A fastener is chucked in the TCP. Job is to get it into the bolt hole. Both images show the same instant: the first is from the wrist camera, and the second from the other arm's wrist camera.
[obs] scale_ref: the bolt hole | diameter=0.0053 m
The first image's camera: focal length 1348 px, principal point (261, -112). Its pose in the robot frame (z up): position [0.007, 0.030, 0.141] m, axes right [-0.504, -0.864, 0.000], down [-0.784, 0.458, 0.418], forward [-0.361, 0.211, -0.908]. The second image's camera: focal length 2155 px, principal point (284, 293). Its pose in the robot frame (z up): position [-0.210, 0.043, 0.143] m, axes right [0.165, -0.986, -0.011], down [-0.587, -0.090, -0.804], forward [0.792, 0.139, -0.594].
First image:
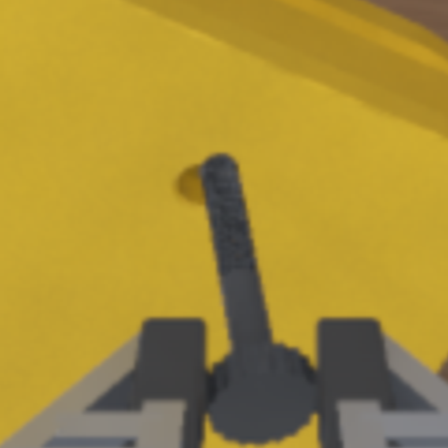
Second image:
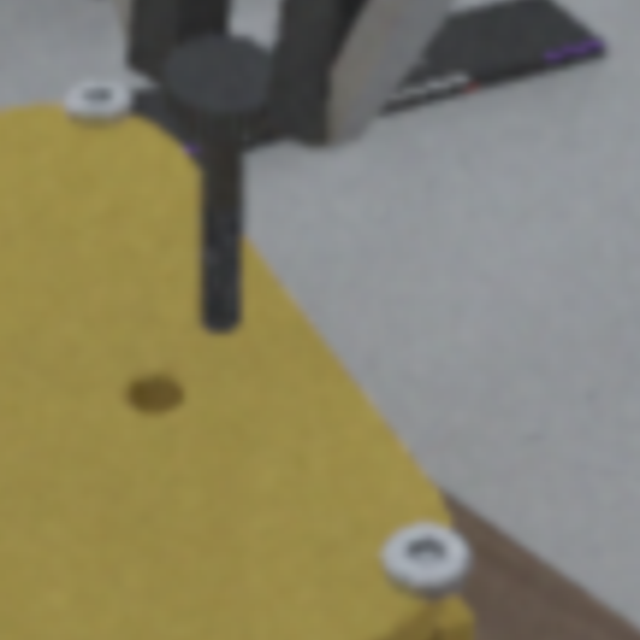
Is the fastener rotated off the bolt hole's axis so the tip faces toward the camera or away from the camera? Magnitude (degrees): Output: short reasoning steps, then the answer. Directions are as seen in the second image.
Tip at (219, 320)
20 mm back along its center line: (222, 156)
If it were straight, that would be at (212, 127)
The difference has a component of 25.2 px toward the camera
At about 6.53 px/mm, that's 25.2 / 6.53 = 3.9 mm
Its back end leans asin(3.9 / 20) = 11° that way, so its tip points away from the camera
Answer: 11° away
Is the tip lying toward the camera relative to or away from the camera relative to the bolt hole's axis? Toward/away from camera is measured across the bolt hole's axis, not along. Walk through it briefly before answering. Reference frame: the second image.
The second image: tip at (219, 320), bolt hole at (154, 391)
The first image: tip at (218, 166), bolt hole at (200, 187)
Let g be the gap along the axis, d the offset away from the second image's camera, and s the offset to the right in the second image
s ≈ 6.0 mm
In the second image it looks 6.0 mm out along the axis: 0.78 g + 0.63 d - 0.01 s = 6.0
In the first image it looks -2.1 mm out along the axis: 0.61 g - 0.54 d - 0.59 s = -2.1
Solving: g = 5.2 mm, d = 3.2 mm
Answer: away
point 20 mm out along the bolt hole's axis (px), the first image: (192, 320)
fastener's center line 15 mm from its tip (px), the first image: (239, 279)
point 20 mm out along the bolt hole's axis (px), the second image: (143, 204)
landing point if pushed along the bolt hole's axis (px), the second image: (221, 365)
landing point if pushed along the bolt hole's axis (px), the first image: (220, 136)
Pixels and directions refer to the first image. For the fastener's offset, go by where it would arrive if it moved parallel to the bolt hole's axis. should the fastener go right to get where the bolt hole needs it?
no
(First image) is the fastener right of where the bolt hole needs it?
yes
